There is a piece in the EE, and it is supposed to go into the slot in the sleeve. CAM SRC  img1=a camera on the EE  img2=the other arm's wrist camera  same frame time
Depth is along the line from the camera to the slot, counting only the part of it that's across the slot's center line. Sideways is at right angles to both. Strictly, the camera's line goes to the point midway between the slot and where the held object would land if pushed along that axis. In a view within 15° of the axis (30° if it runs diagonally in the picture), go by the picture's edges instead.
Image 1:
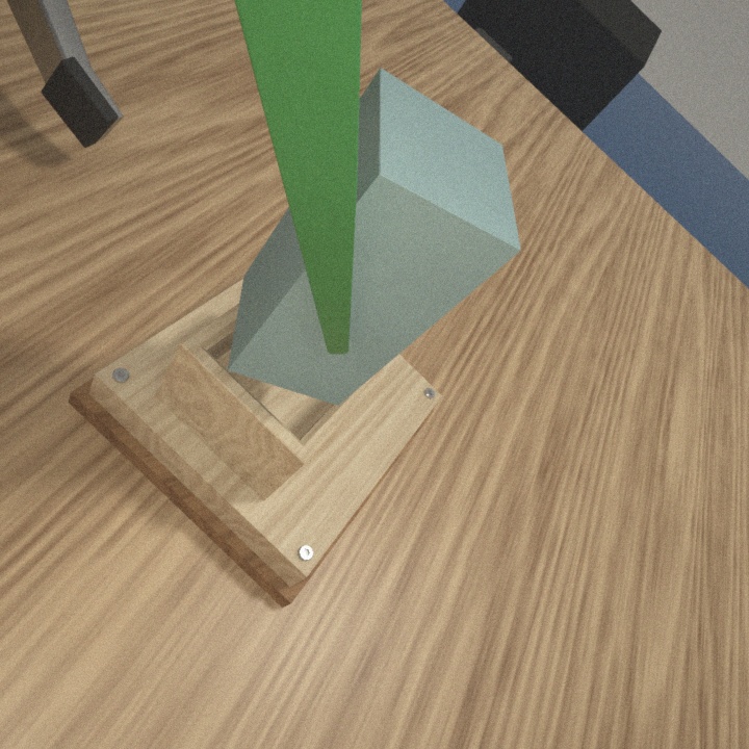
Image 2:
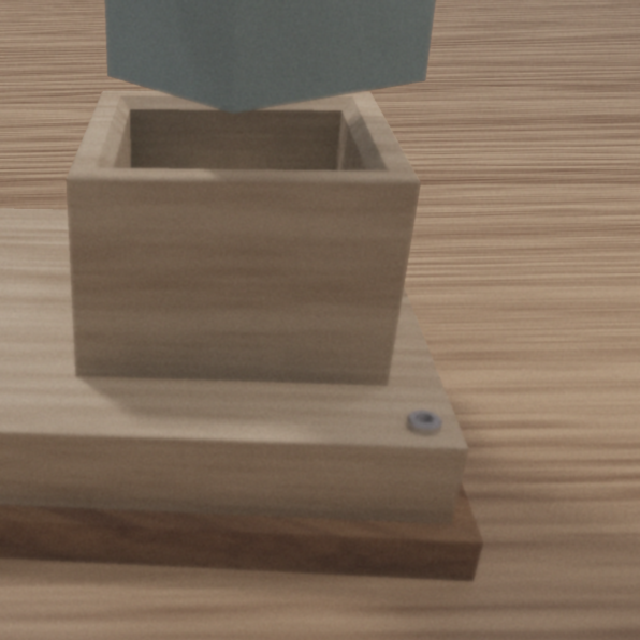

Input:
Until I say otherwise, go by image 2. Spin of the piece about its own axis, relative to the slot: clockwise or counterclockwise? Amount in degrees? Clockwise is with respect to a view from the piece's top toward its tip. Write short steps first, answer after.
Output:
Across its tip, its midline runs from [164, 93] to [346, 65]
Matched to the slot, that would run from [147, 81] to [374, 76]
So it's rolled about 34° counterclockwise
=> Counterclockwise, 34°
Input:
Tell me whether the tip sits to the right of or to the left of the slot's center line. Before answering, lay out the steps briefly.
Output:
Tip at [259, 78], slot at [237, 128]
Gap along the axis ≈ 9.1 mm
Pushed straight in, it lands at [255, 135]
Its miss has a component of 19.1 px right
Scale that way ≈ 6.03 px/mm
Offset = 19.1 / 6.03 = 3.2 mm
=> Right
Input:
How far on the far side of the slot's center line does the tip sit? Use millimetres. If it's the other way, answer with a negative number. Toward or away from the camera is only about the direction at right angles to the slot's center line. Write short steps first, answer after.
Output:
Image 2: tip at [259, 78], slot at [237, 128]
Image 1: tip at [290, 340], slot at [294, 359]
Let g be the gap along the axis, d the offset away from image 2's camera, and s the offset to the right in image 2
s ≈ 3.2 mm
In image 2 it looks 7.7 mm out along the axis: 0.96 g + 0.27 d = 7.7
In image 1 it looks -4.5 mm across the axis (right is positive): 0.98 d - 0.19 s = -4.5
Solving: g = 9.1 mm, d = -4.0 mm
=> -4.0
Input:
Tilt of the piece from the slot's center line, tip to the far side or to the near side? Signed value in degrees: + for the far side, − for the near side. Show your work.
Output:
Tip at [259, 78]
10 mm back along its center line: [262, 11]
If it were straight, that would be at [263, 11]
The difference has a component of 0.5 px to the far side
At about 1.15 px/mm, that's 0.5 / 1.15 = 0.4 mm
Its top leans asin(0.4 / 10) = 2° that way, so its tip points to the near side
=> -2
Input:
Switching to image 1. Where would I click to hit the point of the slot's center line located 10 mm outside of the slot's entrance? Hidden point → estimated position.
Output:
[306, 343]
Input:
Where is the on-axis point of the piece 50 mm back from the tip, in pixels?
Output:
[376, 241]
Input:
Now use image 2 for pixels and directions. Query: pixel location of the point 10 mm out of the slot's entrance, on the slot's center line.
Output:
[240, 67]
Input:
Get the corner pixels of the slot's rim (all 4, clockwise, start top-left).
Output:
[129, 98], [343, 99], [372, 166], [109, 164]
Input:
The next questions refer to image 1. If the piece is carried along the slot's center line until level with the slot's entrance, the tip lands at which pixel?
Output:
[279, 355]
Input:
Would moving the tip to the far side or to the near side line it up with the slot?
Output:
Far side
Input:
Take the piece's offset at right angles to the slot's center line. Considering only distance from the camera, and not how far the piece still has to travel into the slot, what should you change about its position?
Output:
Move it farther from the camera
